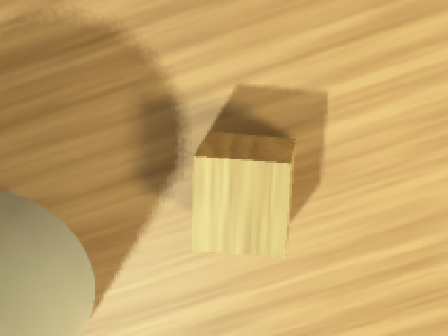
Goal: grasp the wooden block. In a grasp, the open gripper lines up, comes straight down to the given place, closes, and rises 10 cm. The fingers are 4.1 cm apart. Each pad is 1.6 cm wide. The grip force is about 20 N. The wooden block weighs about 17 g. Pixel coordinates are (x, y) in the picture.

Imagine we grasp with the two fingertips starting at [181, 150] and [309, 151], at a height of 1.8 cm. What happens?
It's held firmly, and lifts cleanly.
